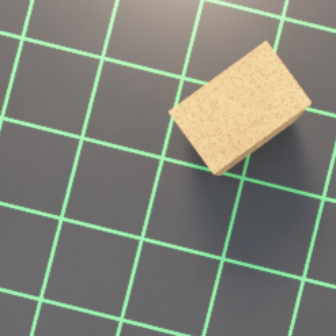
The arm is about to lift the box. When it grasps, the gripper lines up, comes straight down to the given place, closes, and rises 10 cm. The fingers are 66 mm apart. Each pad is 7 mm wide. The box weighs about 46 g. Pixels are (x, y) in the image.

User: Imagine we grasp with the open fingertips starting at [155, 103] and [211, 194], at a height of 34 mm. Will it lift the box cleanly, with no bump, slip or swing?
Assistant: No.
